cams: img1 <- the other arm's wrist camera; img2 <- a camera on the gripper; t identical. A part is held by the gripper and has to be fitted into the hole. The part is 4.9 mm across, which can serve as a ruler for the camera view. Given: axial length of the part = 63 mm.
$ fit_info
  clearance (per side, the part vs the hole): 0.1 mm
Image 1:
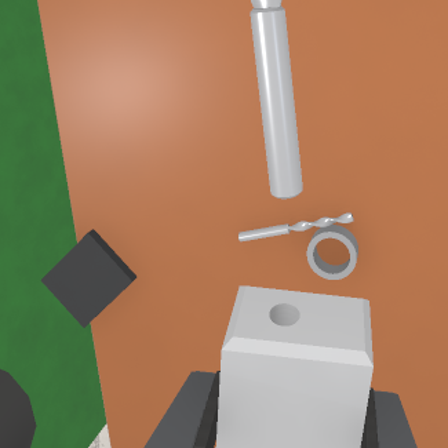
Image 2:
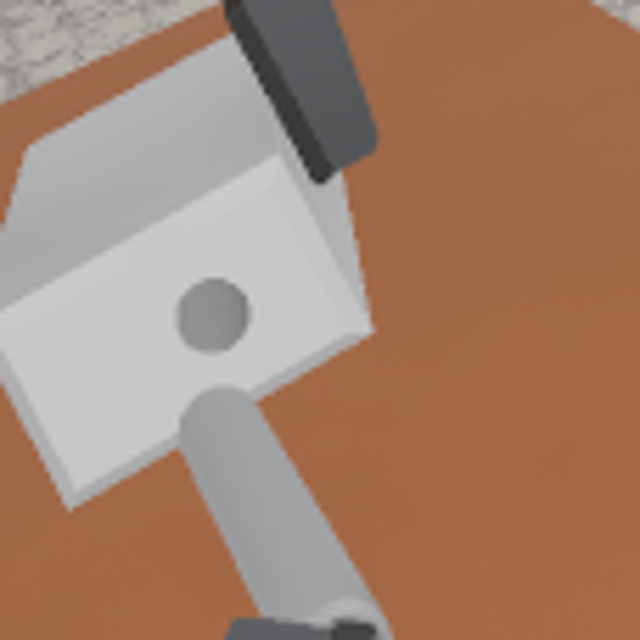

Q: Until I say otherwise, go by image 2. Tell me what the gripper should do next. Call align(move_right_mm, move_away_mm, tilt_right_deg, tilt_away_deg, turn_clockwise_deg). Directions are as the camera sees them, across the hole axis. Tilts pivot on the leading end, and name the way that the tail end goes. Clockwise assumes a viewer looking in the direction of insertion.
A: align(-0.3, 2.3, -12, 1, 0)

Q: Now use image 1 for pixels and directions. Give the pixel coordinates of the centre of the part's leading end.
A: (287, 193)

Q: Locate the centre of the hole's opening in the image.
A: (284, 314)

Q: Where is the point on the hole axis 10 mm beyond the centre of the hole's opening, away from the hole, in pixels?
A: (289, 264)

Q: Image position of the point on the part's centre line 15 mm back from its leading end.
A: (276, 98)

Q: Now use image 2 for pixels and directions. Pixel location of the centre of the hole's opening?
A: (213, 316)

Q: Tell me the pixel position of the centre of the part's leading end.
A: (217, 425)

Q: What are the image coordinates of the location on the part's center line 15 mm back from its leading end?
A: (277, 534)

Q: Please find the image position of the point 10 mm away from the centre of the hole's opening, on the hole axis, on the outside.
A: (212, 371)

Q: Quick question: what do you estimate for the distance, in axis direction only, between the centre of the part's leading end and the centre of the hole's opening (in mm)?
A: 24.2

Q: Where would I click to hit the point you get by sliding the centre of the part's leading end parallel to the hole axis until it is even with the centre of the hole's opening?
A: (217, 282)

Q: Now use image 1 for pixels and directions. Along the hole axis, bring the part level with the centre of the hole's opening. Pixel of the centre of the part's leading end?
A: (275, 322)
